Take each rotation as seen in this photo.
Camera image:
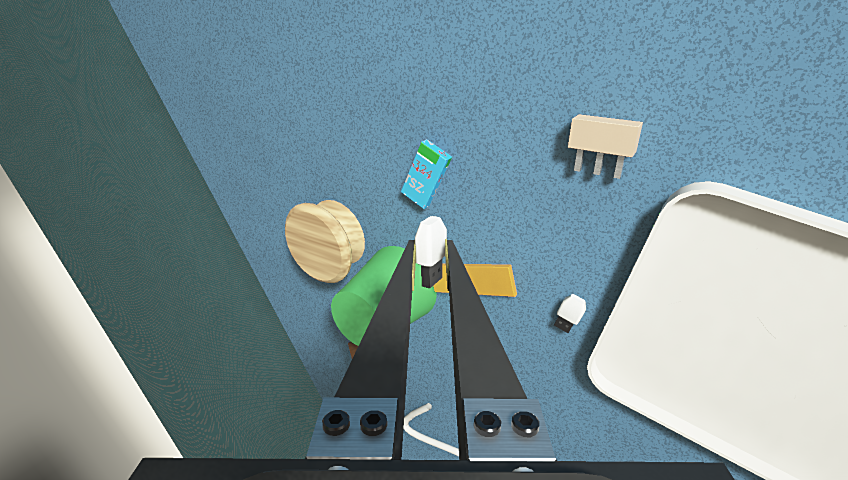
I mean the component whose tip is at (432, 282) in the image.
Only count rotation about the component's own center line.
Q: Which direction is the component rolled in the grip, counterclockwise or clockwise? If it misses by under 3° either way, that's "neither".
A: clockwise
